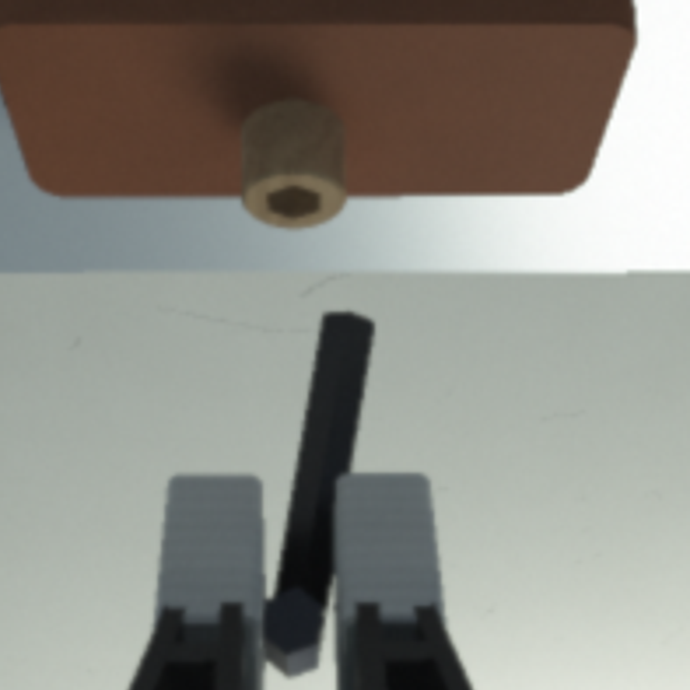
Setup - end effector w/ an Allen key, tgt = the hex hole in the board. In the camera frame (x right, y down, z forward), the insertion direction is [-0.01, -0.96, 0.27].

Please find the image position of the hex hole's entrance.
[293, 202]

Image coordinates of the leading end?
[349, 321]

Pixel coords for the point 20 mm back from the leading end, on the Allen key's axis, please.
[320, 490]

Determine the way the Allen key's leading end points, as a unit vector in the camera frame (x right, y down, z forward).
[0.16, -0.97, 0.19]

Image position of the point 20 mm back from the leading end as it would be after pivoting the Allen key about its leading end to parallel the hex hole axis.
[352, 489]

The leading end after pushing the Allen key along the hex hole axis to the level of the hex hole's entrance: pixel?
[346, 202]

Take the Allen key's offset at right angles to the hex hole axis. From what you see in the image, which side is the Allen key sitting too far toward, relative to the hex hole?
The right

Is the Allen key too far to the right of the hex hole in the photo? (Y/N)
Y

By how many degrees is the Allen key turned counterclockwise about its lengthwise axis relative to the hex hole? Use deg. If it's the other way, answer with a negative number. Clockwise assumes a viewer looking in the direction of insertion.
0

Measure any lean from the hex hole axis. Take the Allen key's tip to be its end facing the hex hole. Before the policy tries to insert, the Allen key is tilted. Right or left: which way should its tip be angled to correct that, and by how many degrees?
Left, 10 degrees

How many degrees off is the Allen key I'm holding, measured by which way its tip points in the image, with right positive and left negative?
10°

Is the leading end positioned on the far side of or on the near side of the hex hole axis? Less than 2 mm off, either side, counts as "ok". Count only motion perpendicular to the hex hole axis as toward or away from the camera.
ok

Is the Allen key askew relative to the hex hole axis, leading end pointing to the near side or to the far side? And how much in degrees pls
Near side, 4°

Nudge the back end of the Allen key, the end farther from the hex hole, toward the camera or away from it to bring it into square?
Toward the camera

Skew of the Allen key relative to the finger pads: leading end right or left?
Right
